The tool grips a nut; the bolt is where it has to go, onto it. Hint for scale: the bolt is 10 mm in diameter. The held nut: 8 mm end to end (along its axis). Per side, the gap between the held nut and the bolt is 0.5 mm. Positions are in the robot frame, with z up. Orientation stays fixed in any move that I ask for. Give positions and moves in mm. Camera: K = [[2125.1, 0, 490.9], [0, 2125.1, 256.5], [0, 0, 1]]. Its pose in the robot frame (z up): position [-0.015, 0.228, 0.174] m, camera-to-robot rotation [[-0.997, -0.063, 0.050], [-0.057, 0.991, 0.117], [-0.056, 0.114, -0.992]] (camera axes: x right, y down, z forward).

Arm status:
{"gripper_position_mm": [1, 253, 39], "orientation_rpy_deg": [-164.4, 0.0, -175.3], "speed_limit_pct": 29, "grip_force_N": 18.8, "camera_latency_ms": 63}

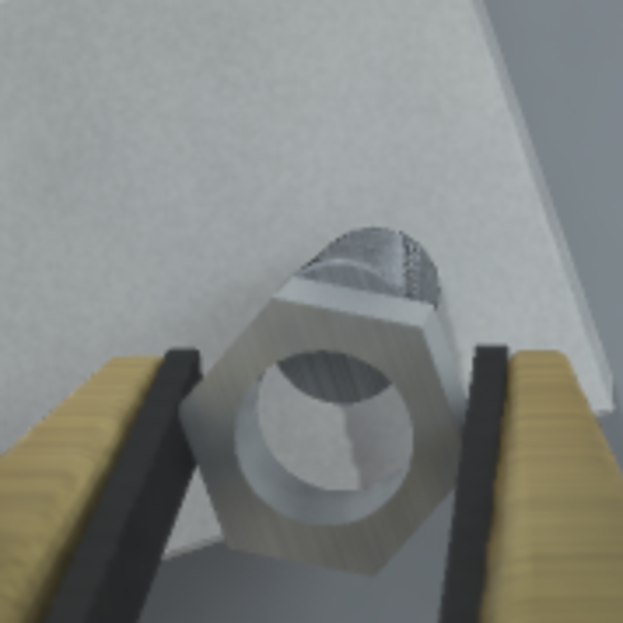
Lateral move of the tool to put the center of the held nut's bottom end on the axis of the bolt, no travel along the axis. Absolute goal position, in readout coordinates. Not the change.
[1, 248, 39]

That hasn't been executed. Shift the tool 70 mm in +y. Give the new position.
[1, 323, 39]

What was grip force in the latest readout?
18.8 N
